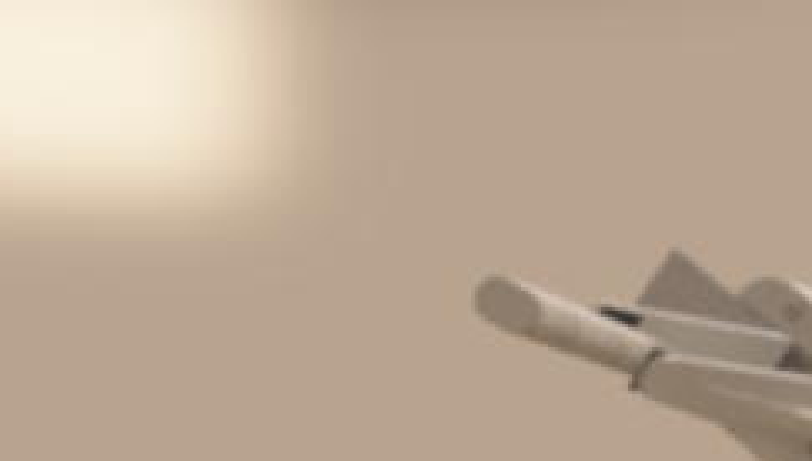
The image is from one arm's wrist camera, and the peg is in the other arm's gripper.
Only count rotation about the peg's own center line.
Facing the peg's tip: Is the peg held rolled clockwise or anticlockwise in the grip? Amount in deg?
11° anticlockwise

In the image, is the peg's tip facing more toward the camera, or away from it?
Toward
